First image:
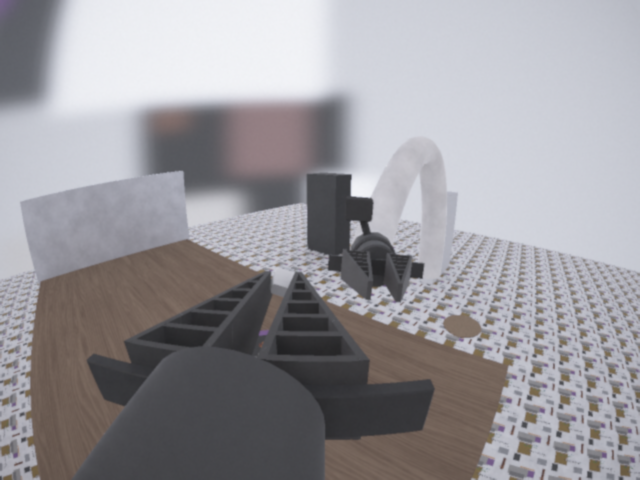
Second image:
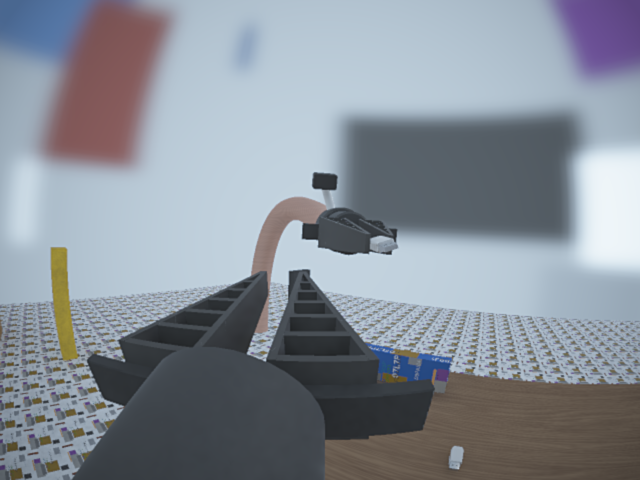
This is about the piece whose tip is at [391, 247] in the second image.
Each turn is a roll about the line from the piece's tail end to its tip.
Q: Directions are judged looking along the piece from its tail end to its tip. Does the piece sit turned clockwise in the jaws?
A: yes
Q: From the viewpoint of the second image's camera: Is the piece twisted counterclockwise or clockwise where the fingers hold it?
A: counterclockwise
